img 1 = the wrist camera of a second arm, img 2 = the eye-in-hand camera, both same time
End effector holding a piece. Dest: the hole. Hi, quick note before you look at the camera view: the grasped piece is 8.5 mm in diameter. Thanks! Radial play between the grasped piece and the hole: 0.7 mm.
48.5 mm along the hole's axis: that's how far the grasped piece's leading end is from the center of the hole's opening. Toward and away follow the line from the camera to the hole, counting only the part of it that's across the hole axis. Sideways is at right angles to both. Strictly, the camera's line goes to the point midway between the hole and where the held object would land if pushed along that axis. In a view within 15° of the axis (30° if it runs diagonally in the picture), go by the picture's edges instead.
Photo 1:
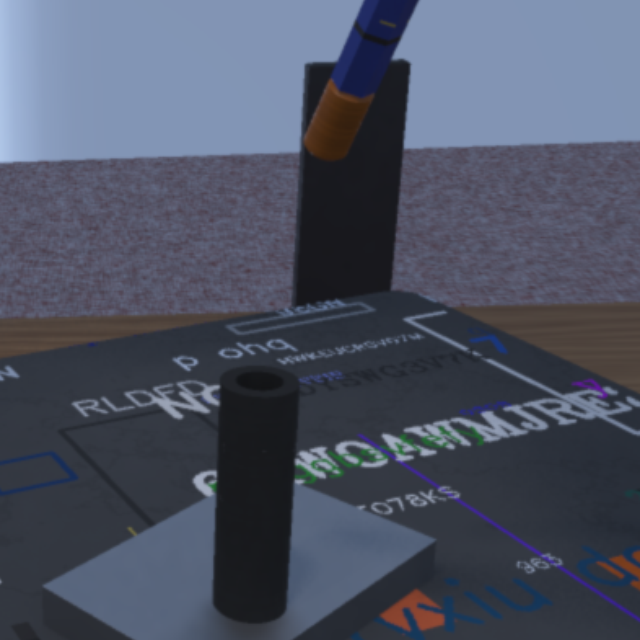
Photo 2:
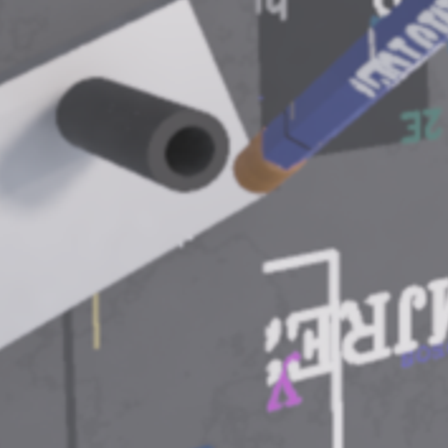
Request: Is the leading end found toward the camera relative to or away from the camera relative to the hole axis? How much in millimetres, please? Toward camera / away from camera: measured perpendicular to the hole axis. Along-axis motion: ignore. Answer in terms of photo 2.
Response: toward, 9.7 mm
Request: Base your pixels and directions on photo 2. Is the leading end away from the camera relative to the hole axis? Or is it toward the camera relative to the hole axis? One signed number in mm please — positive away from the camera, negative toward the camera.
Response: -9.7
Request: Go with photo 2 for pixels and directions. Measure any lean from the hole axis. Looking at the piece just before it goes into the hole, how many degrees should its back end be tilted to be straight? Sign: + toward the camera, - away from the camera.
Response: -16.2°
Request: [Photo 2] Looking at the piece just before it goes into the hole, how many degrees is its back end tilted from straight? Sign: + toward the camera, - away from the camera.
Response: +16.2°
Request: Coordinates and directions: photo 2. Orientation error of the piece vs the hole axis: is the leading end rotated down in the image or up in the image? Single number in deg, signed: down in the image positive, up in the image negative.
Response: 21.2
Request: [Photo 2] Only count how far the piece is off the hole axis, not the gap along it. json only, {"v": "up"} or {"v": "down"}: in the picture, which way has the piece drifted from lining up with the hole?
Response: {"v": "up"}
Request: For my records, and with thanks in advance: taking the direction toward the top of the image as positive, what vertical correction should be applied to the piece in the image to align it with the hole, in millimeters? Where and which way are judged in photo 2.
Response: -1.0 mm
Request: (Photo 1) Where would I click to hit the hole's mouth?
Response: (259,380)
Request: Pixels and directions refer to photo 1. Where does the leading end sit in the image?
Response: (323,150)
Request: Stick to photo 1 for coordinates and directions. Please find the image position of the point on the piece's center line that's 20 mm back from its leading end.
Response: (364,60)
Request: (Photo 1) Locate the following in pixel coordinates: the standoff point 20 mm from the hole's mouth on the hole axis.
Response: (264,289)
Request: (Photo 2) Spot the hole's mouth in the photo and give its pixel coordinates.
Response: (190,151)
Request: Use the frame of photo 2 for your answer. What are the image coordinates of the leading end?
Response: (255,171)
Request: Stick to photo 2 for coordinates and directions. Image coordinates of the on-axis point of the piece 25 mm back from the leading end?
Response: (307,125)
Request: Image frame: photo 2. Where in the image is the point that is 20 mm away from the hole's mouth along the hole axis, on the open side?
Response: (232,168)
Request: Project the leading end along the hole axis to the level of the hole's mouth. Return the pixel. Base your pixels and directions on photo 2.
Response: (147,128)
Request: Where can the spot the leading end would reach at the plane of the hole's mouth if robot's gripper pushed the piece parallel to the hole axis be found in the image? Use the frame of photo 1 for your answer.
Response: (308,384)
